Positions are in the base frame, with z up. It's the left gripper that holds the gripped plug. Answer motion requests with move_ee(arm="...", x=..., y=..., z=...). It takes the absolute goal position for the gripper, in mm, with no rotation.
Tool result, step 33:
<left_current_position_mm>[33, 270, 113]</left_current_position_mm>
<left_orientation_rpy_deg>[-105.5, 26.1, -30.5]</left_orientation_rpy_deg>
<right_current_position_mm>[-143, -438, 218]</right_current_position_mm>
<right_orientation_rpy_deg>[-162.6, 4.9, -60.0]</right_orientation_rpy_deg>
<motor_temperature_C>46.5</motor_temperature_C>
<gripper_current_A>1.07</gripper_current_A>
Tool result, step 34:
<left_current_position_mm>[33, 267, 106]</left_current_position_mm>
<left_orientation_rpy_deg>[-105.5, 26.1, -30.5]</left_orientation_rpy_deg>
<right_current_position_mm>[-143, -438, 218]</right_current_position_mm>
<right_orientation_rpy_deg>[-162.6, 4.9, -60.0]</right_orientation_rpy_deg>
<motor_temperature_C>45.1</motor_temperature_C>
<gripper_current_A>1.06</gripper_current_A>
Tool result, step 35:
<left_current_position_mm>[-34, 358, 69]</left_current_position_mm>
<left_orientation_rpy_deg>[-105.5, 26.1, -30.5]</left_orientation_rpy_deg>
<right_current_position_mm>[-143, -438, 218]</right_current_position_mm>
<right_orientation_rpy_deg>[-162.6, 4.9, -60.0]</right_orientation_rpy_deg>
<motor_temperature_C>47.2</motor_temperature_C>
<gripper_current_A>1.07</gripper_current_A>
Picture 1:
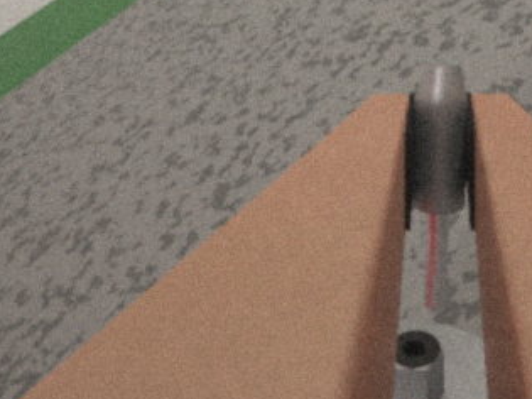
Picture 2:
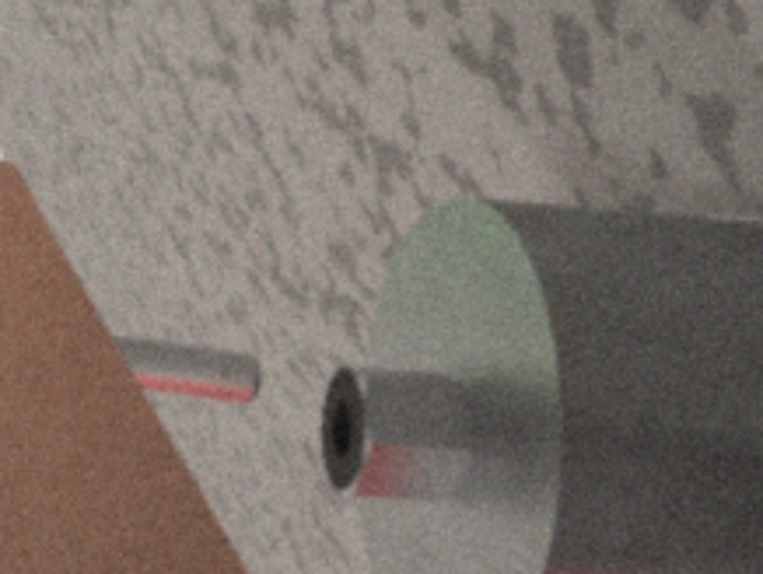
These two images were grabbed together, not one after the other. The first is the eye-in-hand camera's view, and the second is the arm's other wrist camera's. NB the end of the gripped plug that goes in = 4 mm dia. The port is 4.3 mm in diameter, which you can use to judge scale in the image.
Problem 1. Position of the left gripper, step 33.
[33, 270, 113]

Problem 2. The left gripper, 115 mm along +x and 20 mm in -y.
move_ee(arm="left", x=81, y=338, z=69)
